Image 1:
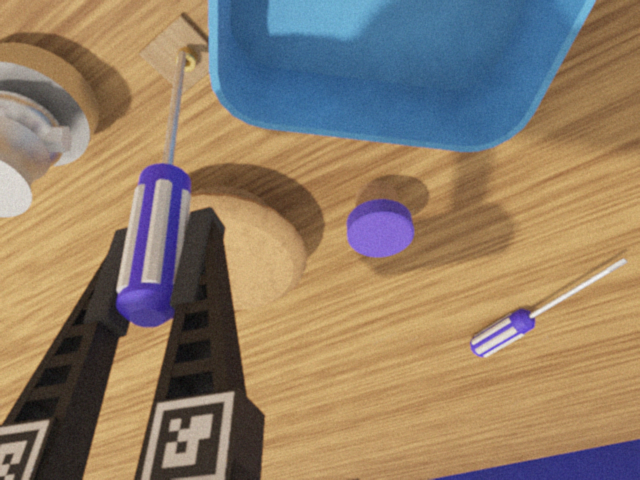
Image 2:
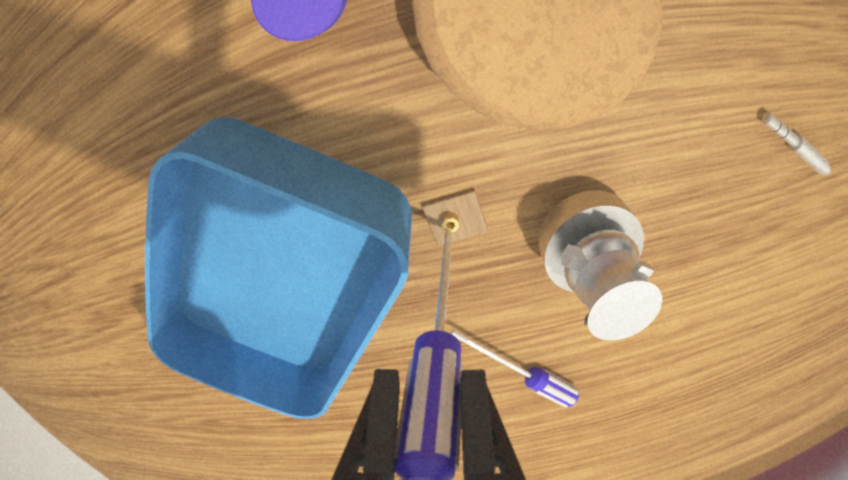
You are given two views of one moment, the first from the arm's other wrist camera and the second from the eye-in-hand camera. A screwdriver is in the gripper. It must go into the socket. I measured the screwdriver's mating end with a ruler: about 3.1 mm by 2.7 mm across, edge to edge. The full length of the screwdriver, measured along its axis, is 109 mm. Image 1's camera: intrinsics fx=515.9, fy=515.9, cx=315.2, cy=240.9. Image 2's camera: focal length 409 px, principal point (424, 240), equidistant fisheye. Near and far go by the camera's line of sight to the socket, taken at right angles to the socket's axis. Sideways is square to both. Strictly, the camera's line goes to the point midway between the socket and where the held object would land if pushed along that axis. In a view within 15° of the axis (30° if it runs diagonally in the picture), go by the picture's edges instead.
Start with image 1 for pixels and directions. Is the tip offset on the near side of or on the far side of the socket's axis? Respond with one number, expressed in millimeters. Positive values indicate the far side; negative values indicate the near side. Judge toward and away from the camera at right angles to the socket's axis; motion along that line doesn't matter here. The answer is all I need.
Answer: -3.0
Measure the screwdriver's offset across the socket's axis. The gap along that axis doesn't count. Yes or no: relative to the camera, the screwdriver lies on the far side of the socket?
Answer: No
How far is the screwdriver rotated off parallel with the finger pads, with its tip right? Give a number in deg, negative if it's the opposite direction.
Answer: -5
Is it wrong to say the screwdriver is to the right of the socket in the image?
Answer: Yes
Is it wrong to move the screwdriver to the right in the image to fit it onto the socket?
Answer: No
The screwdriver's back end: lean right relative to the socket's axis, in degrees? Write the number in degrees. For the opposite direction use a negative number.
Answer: 6
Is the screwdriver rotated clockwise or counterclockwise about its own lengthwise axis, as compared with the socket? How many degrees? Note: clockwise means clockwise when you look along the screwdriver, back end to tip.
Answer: Unclear from this view: somewhere between 7 deg clockwise and 24 deg counterclockwise. I'd look again from closer, or from another side.
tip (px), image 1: (182, 54)
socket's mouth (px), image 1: (185, 63)
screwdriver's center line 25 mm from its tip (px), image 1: (176, 95)
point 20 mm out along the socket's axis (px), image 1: (175, 93)
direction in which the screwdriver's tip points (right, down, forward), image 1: [-0.09, -0.76, 0.64]
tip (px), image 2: (448, 233)
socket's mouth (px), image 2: (450, 225)
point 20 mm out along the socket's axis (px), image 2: (452, 254)
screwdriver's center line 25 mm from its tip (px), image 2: (445, 267)
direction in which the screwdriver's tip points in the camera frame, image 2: [0.10, -0.52, 0.85]
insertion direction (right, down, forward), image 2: [0.02, -0.57, 0.82]
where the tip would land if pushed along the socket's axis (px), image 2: (448, 232)
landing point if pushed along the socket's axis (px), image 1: (182, 53)
